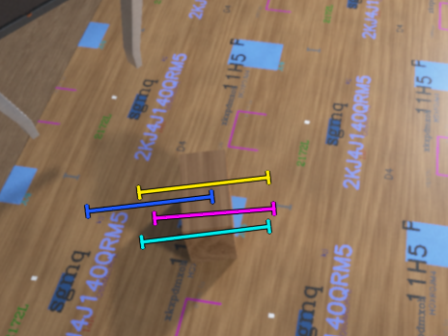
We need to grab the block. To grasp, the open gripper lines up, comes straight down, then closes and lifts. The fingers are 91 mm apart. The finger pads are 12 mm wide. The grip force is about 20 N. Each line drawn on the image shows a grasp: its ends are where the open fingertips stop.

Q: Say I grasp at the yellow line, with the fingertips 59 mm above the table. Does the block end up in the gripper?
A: No
